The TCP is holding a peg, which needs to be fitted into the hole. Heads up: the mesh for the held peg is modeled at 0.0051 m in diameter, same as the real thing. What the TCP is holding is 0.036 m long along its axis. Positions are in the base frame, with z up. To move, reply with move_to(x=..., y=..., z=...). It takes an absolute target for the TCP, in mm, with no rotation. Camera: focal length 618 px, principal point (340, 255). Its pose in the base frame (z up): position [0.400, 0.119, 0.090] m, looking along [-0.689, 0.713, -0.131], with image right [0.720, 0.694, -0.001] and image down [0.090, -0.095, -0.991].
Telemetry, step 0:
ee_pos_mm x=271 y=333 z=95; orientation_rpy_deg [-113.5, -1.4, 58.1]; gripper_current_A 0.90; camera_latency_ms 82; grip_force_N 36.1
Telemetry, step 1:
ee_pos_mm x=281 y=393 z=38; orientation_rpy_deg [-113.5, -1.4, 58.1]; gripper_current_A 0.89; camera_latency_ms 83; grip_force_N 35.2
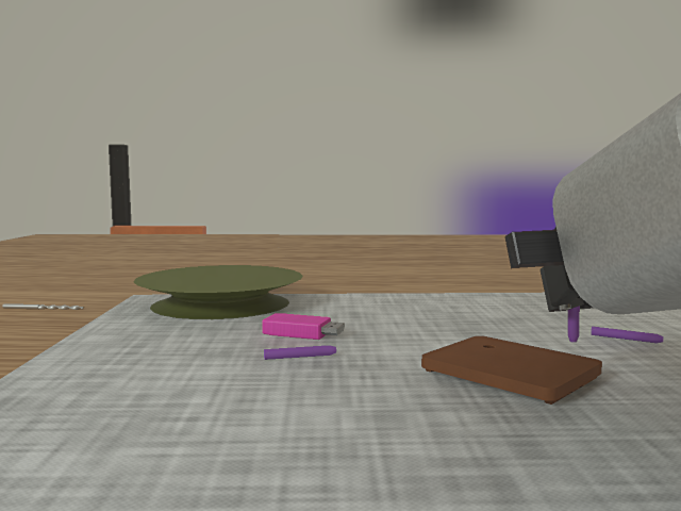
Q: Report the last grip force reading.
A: 35.2 N
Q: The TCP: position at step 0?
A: x=271 y=333 z=95
